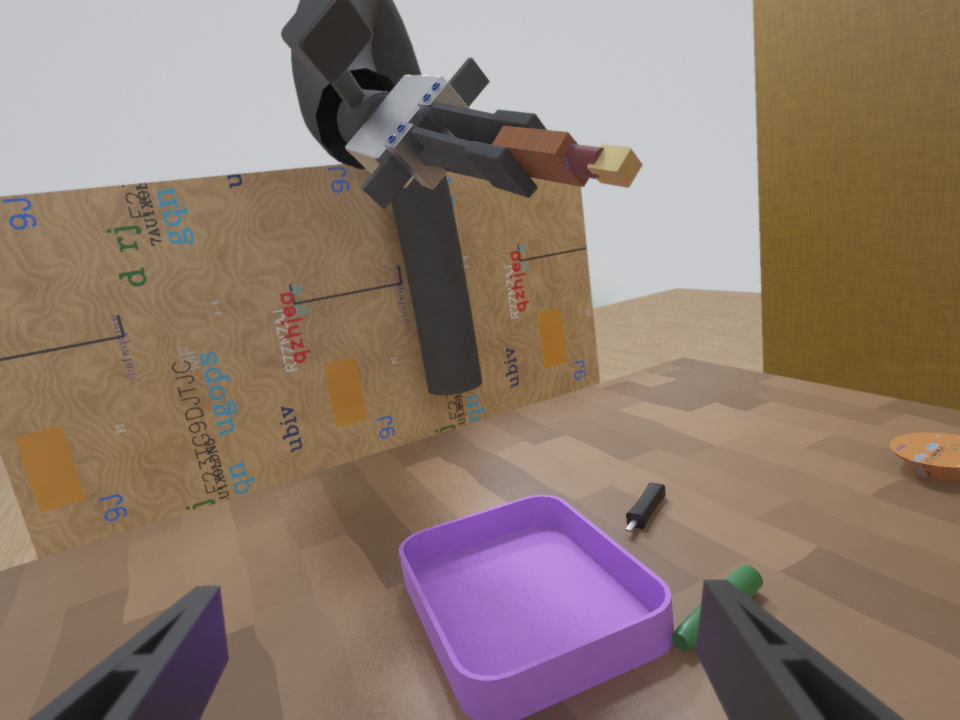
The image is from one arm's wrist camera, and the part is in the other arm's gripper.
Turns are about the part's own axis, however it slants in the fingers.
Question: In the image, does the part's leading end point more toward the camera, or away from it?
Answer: Toward

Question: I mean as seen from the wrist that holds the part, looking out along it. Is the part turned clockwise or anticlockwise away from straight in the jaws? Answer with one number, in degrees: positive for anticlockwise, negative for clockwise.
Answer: -6
